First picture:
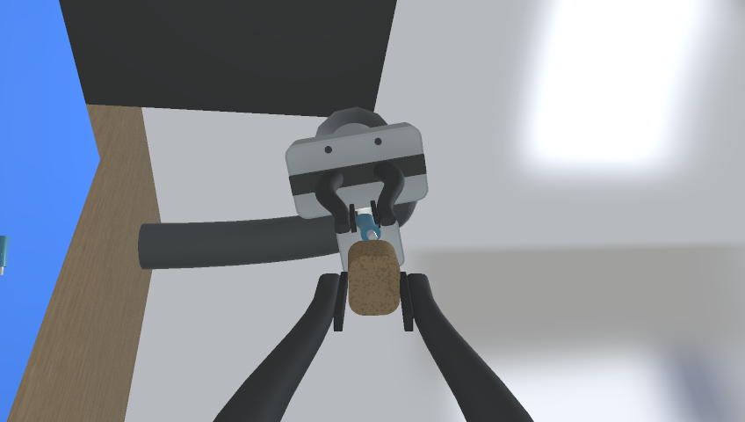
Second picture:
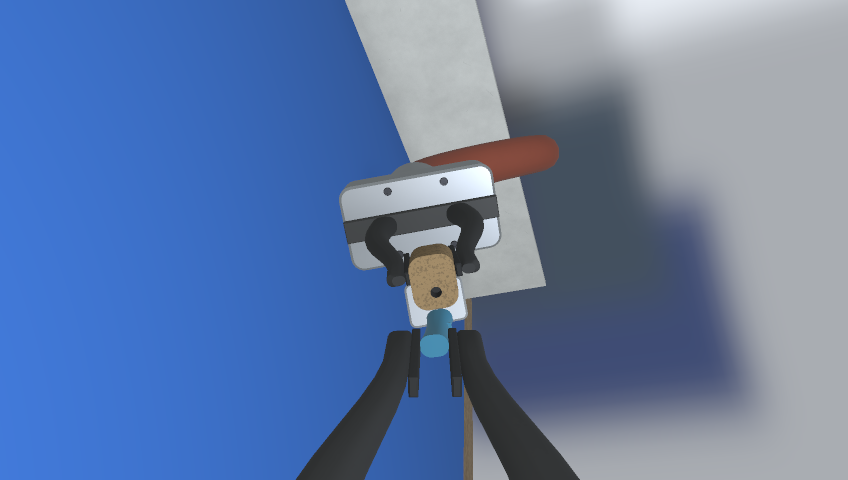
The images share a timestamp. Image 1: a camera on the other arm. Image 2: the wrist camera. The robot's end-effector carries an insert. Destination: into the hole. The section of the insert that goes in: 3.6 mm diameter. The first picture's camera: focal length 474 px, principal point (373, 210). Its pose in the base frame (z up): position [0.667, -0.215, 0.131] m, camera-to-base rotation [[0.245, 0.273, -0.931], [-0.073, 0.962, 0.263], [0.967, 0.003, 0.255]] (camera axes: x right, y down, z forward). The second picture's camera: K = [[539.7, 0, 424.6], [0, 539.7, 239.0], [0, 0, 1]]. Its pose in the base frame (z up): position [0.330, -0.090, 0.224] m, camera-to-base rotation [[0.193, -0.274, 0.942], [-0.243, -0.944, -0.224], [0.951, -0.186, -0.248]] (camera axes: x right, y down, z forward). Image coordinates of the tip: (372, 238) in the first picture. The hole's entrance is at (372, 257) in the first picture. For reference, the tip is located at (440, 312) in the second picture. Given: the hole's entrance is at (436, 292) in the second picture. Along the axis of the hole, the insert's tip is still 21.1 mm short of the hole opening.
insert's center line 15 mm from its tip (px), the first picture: (367, 227)
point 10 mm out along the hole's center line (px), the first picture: (370, 248)
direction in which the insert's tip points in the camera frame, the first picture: [0.15, 0.24, -0.96]
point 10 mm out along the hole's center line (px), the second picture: (436, 301)
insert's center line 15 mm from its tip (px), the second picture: (437, 330)
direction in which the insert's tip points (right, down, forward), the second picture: [0.10, -0.22, 0.97]
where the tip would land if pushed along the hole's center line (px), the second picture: (439, 292)
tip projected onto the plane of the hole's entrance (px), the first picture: (376, 256)
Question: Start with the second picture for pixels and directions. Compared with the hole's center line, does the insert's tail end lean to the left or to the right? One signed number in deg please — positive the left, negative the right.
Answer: 5
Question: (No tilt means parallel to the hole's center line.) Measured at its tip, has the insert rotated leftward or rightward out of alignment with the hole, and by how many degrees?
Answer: Rightward, 5°
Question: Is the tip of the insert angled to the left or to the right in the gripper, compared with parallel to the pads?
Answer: right
